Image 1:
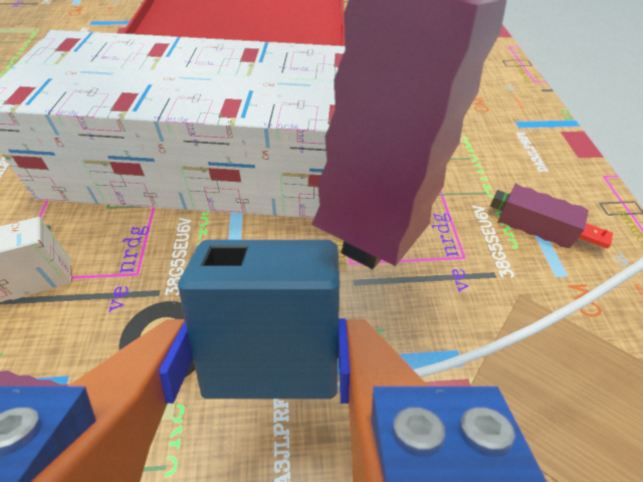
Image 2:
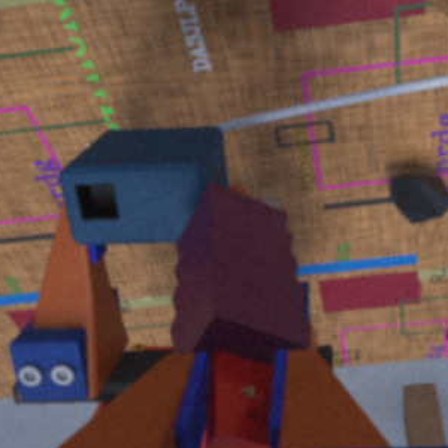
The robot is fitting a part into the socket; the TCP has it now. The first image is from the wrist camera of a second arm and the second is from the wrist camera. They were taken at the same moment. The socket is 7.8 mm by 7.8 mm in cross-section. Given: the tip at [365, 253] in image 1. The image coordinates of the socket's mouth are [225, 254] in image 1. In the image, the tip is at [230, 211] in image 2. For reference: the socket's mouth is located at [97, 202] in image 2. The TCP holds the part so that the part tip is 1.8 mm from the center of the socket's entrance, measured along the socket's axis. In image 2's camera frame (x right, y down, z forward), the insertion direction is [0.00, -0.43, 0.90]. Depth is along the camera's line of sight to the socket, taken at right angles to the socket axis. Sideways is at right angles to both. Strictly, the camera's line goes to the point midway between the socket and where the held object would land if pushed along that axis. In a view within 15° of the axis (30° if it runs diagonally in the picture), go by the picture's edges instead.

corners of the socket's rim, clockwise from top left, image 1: [211, 245], [246, 245], [240, 264], [202, 264]
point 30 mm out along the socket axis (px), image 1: [205, 109]
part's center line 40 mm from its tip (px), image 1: [420, 45]
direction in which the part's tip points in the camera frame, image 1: [-0.14, 0.77, 0.62]
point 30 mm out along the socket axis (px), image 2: [42, 265]
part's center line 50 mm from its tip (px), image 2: [241, 379]
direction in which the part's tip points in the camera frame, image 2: [-0.15, -0.56, 0.82]
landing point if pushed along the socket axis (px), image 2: [231, 208]
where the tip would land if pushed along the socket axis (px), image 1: [364, 260]

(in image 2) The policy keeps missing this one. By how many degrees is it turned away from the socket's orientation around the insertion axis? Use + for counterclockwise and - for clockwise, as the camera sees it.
-32°

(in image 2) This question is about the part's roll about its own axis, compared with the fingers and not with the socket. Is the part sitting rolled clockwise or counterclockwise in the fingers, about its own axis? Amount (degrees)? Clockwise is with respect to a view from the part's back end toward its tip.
clockwise, 32°

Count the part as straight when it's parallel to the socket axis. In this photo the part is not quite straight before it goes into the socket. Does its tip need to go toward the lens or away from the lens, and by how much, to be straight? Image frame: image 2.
Away from the lens, 2°

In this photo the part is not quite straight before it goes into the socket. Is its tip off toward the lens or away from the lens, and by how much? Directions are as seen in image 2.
Toward the lens, 2°

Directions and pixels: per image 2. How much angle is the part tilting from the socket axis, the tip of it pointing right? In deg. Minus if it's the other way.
-12

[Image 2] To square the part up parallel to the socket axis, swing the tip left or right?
right
